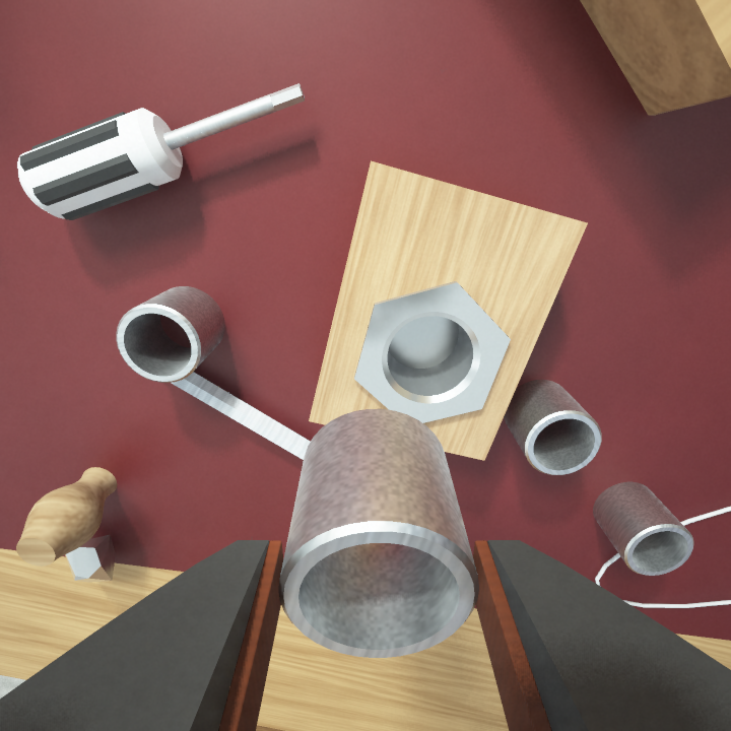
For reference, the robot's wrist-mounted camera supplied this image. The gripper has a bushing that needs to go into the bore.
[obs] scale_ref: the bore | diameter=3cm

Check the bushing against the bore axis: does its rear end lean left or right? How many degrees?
Left, 0.6°

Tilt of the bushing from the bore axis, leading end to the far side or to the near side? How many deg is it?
Near side, 3.4°

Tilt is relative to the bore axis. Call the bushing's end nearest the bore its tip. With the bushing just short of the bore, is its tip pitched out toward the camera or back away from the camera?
Out toward the camera

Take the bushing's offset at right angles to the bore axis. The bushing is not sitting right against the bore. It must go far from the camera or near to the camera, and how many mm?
Far from the camera, by 5.3 mm.

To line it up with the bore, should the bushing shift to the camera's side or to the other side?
the other side
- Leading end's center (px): (374, 469)
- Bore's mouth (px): (431, 359)
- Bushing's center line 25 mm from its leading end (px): (378, 575)
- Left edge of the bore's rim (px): (388, 368)
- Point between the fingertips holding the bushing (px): (378, 560)
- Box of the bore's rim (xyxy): [387, 317, 474, 398]
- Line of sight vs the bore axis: 23.3°
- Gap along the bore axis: 63.8 mm
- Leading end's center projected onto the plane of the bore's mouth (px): (371, 357)
